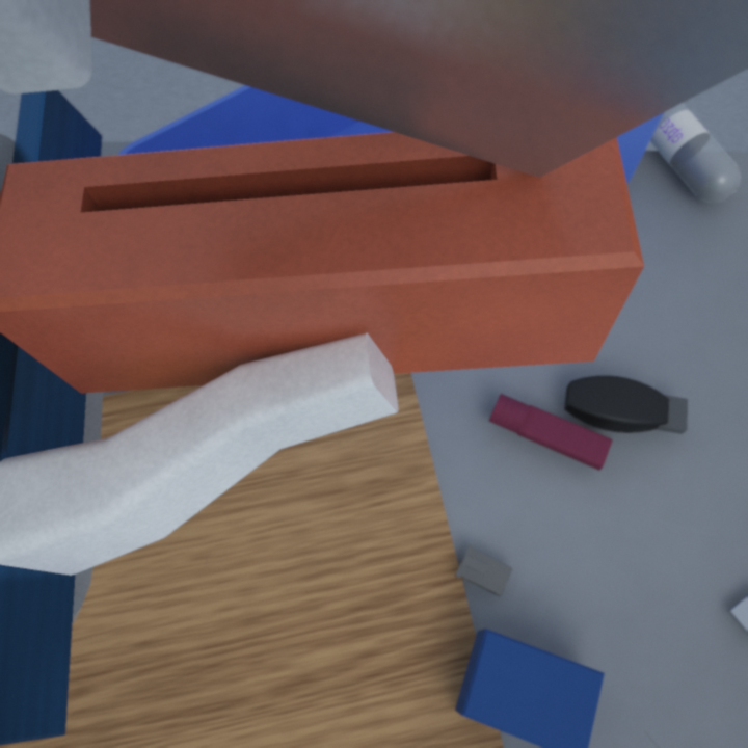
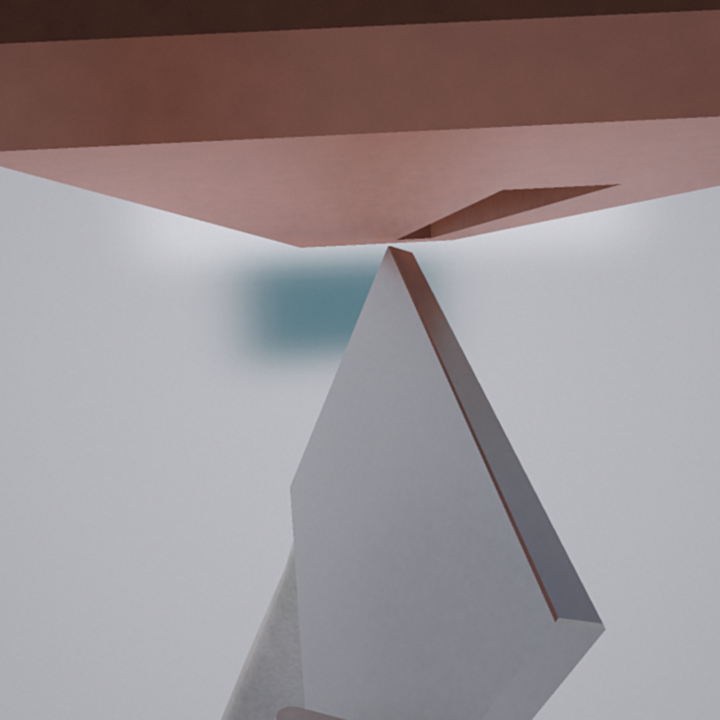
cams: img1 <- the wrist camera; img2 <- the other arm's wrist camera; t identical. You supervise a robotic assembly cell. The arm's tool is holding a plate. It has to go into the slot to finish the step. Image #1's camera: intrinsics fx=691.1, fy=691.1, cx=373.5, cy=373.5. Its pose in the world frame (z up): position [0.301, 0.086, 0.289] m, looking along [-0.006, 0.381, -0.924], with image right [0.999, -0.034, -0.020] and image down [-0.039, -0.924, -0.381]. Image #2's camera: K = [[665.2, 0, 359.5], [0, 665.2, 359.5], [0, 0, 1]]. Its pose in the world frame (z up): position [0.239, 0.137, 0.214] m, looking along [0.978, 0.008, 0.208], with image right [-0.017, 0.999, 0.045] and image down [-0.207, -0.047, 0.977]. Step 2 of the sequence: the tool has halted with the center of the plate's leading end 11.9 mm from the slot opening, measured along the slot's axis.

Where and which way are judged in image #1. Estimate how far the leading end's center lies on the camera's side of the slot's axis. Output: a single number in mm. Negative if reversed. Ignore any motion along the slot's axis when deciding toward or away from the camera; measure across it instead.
-0.2

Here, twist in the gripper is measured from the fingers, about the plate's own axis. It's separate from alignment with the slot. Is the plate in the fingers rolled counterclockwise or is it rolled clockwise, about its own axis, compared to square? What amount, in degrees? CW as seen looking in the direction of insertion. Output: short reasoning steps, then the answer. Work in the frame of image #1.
Across its leading end, its midline runs from (89, 20) to (541, 164)
Square in the fingers, that would run from (84, 88) to (544, 108)
So it's rolled about 15° clockwise
Answer: clockwise, 15°

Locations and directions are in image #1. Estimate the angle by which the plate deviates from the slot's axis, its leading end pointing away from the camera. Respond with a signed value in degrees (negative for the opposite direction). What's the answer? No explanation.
27

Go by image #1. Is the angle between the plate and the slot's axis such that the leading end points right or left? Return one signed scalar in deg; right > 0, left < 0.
-15

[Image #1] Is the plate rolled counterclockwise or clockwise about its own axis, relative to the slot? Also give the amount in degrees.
clockwise, 11°

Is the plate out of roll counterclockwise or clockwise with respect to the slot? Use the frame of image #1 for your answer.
clockwise
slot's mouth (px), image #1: (285, 183)
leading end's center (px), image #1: (336, 99)
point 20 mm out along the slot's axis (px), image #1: (246, 62)
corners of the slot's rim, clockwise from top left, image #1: (84, 187), (493, 153), (497, 179), (80, 212)
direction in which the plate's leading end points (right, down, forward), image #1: [-0.28, -0.01, 0.96]
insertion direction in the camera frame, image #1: [0.08, 0.38, 0.92]
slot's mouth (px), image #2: (447, 227)
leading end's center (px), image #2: (457, 365)
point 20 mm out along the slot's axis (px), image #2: (454, 482)
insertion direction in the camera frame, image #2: [-0.05, -0.99, -0.15]
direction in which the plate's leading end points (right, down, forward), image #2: [0.35, -0.82, -0.46]
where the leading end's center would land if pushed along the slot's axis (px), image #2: (453, 231)
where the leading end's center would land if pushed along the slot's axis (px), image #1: (348, 167)
